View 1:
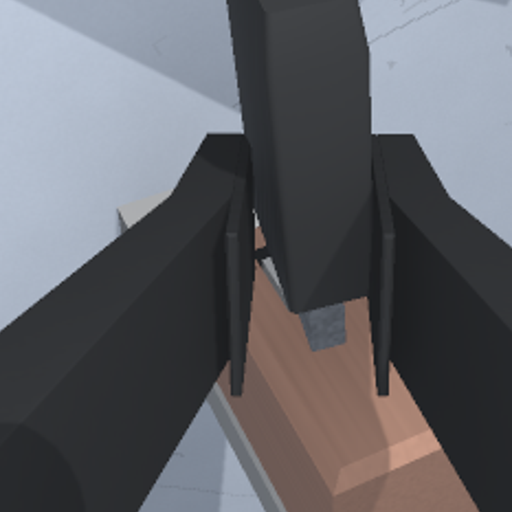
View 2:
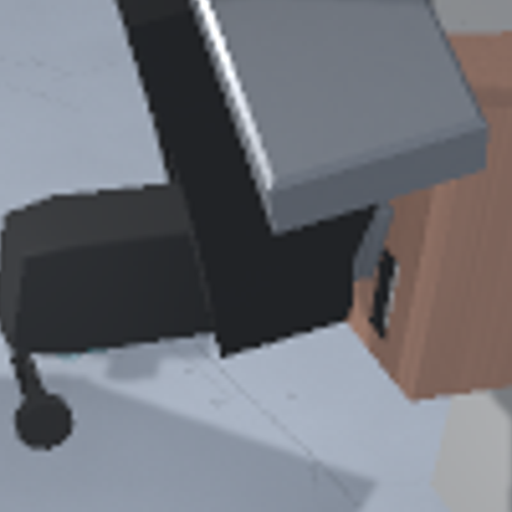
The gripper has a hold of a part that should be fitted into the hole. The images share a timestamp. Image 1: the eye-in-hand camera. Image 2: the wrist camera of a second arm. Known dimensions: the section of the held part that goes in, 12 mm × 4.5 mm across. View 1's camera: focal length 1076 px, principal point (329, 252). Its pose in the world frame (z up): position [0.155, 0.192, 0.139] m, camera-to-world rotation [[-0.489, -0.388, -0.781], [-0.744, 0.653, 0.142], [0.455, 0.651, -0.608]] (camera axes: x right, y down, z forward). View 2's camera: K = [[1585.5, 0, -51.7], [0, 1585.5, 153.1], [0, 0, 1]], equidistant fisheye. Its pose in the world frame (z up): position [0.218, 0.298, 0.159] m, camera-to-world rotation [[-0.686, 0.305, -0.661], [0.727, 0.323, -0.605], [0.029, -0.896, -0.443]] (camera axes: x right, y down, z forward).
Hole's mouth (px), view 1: (287, 275)
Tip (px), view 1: (316, 312)
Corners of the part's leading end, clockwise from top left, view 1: (287, 283), (320, 274), (346, 344), (311, 353)
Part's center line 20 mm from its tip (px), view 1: (307, 202)
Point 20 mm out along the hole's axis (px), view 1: (285, 164)
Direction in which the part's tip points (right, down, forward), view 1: [0.04, 0.67, 0.74]
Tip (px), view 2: (377, 234)
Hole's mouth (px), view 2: (384, 293)
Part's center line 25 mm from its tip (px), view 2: (209, 257)
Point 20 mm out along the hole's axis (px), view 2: (251, 308)
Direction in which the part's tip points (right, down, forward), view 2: [0.96, -0.10, 0.26]
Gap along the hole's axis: 3.1 mm
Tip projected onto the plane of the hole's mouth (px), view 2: (398, 232)
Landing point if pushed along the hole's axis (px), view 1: (316, 328)
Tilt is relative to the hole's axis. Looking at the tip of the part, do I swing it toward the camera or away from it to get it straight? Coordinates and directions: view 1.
Toward
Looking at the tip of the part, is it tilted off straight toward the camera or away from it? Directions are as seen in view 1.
Away
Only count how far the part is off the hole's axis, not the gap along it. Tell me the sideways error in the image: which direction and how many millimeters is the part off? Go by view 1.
Right, 3.8 mm
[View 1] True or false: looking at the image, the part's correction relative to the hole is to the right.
False
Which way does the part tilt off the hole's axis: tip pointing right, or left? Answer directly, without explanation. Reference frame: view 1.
Right
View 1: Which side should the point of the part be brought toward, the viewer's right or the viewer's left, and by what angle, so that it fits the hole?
The viewer's left, 3°
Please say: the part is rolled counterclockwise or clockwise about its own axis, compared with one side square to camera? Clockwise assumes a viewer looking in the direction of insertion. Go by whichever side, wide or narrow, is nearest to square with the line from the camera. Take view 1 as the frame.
Counterclockwise
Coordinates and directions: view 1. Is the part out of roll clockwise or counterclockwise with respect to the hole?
Clockwise
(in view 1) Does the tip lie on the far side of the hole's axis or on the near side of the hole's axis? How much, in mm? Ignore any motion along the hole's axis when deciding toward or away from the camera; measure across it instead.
Near side, 9.3 mm
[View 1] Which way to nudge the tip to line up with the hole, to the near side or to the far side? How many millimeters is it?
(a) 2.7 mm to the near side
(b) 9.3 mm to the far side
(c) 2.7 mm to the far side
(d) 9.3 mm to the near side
b
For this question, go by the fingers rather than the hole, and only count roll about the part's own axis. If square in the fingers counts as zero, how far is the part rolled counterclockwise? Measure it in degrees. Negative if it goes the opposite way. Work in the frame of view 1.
+16
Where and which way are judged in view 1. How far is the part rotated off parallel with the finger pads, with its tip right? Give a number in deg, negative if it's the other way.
+3
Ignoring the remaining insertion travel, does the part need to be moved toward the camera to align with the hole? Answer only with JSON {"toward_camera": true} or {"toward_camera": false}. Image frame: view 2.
{"toward_camera": false}
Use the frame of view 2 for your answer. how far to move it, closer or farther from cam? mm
farther, 5.9 mm
